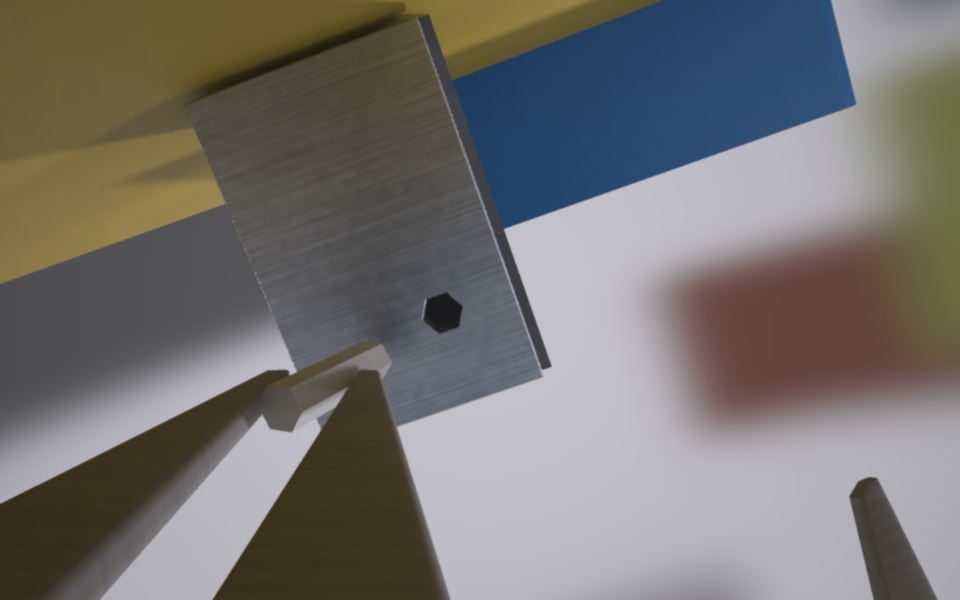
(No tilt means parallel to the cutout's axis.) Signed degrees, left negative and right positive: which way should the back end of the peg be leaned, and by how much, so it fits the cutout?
+21°

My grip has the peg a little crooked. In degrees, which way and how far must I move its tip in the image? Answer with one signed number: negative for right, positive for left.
21°

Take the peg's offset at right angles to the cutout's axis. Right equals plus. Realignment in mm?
15.6 mm

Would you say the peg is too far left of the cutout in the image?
Yes

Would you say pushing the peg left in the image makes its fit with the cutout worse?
Yes

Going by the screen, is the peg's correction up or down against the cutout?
The correction is up on the screen.

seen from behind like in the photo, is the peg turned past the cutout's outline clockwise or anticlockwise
clockwise
